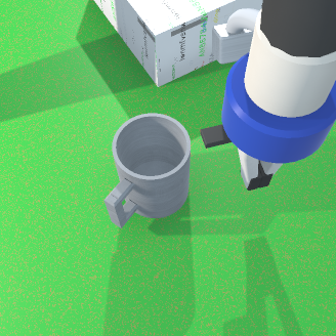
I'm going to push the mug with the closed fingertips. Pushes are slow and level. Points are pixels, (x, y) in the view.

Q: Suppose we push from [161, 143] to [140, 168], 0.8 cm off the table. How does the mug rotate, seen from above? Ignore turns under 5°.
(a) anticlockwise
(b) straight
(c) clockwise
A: a
